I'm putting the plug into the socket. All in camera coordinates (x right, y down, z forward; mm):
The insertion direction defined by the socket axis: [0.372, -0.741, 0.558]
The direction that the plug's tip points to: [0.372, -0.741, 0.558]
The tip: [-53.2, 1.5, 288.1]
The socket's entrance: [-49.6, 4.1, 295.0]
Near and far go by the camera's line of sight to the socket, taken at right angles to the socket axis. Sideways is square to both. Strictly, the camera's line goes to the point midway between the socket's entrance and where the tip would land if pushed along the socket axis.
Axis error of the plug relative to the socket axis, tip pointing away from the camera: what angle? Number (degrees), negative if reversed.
0.0

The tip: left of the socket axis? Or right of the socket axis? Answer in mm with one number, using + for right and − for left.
-5

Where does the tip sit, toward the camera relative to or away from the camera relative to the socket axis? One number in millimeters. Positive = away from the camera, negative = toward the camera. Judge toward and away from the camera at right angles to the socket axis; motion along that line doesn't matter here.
-5
